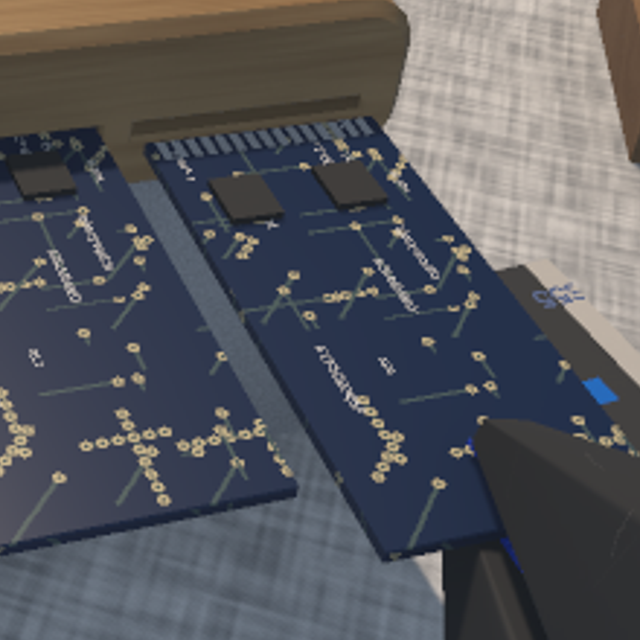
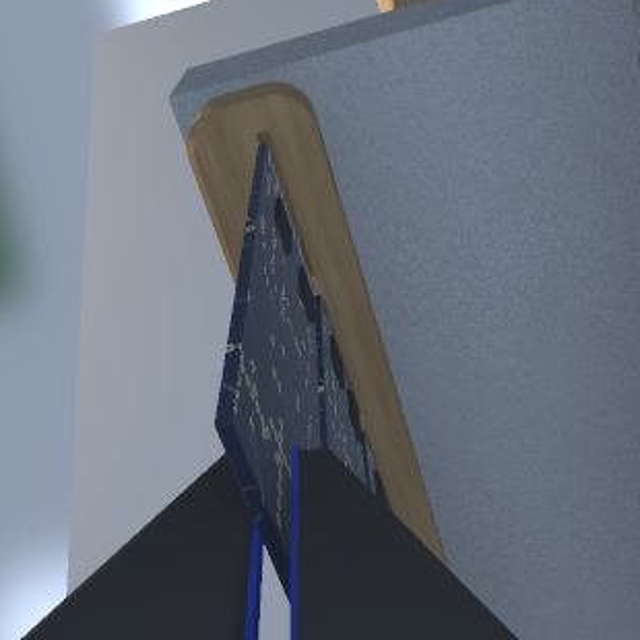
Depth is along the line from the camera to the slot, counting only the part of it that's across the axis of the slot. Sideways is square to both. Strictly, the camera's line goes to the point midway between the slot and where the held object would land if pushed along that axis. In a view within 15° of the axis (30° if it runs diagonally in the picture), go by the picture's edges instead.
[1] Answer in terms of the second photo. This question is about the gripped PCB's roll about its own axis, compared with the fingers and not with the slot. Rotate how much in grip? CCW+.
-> -15°

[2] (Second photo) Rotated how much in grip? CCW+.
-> +15°
